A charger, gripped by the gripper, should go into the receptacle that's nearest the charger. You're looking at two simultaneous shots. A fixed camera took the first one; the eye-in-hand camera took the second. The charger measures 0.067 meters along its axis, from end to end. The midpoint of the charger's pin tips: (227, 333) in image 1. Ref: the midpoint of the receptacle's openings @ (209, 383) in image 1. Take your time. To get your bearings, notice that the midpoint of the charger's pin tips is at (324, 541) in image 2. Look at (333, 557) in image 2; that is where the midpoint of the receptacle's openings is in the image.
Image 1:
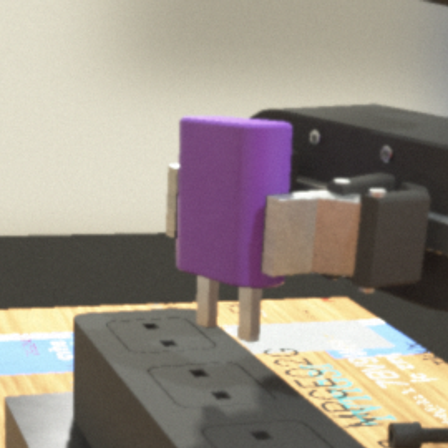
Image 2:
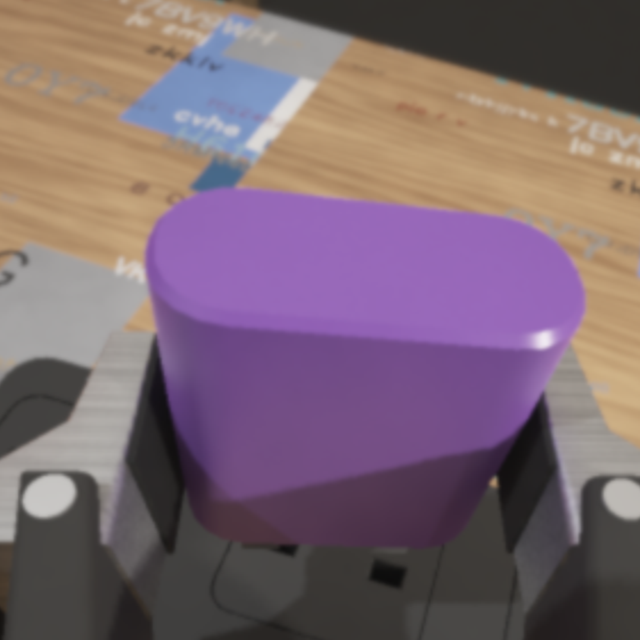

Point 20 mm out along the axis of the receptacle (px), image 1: (212, 324)
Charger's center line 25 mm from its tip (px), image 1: (229, 255)
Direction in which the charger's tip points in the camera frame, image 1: [-0.02, 0.96, 0.30]
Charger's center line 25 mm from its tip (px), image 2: (337, 470)
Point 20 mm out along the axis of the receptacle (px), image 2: (338, 510)
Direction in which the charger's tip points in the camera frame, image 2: [-0.16, 0.57, 0.81]
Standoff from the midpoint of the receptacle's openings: 17.1 mm
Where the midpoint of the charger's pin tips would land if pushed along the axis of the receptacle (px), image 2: (322, 578)
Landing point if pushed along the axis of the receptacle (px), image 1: (224, 383)
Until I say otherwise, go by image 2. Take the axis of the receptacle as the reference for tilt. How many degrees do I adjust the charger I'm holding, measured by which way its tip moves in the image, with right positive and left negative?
3°
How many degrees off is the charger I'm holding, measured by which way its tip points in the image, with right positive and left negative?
-3°
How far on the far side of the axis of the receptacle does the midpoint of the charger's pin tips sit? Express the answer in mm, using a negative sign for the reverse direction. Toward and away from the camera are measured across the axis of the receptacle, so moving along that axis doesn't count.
-4.6
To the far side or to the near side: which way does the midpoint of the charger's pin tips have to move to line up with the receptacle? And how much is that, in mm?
4.6 mm to the far side
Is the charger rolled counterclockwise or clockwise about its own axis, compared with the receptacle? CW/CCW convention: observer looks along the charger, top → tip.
Counterclockwise
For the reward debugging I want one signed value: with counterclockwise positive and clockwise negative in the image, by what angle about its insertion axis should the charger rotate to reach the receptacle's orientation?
-17°
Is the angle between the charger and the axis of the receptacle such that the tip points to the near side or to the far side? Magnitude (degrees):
1 degree to the far side
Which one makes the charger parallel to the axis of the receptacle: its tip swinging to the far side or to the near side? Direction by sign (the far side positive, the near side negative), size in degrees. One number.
-1
